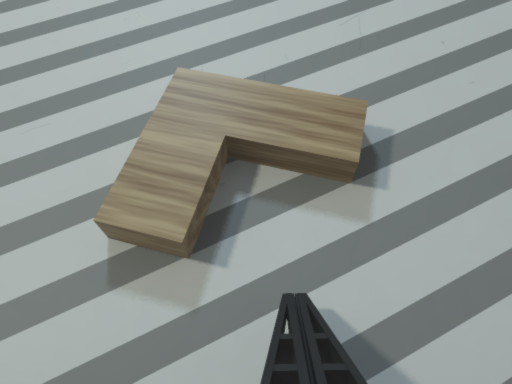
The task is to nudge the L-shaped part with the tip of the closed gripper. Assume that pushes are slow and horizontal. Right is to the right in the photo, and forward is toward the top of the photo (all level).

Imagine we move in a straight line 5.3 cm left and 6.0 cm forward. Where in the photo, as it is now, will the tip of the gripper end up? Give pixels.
(144, 140)

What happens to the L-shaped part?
It slides, and turns clockwise by about 40° (seen from above).

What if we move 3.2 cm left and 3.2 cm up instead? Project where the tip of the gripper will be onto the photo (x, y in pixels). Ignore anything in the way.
(160, 260)
